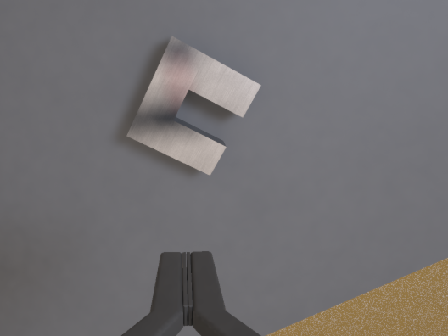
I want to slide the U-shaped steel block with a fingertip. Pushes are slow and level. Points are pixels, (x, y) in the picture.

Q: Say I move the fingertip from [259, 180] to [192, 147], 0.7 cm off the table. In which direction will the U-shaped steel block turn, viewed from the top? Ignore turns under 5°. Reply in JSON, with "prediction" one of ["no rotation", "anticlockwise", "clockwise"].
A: {"prediction": "clockwise"}
